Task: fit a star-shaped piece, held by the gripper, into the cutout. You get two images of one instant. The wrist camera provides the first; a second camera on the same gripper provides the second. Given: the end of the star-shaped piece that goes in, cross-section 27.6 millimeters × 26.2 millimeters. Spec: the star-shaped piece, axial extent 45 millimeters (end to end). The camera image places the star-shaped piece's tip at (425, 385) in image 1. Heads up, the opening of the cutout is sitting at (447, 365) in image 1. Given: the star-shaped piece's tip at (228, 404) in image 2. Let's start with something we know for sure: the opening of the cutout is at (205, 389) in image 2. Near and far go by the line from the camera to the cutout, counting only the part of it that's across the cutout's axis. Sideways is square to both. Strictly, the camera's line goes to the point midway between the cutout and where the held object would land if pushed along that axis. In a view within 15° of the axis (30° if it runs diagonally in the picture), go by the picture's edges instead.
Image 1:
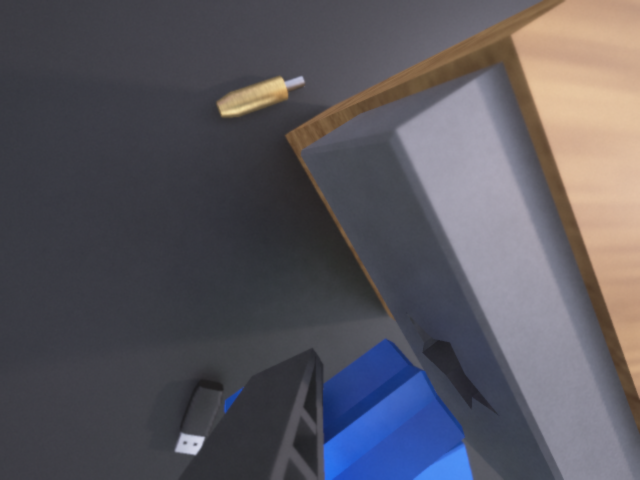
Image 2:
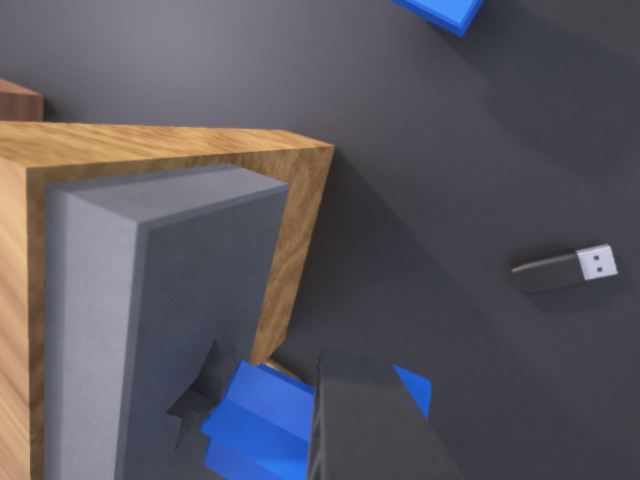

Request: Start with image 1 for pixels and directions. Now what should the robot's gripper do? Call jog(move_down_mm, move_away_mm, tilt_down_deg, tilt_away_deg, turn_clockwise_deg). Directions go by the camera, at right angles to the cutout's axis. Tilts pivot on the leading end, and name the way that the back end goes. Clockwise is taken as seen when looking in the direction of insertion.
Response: jog(-0.6, 0.6, 0, 0, 0)
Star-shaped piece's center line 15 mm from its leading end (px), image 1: (376, 423)
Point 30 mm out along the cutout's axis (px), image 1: (350, 440)
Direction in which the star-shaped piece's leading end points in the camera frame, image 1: [0.82, -0.55, 0.15]
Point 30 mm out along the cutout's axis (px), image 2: (308, 444)
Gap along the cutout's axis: 8 mm
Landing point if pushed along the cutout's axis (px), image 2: (203, 390)
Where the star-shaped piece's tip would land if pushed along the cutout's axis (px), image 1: (449, 366)
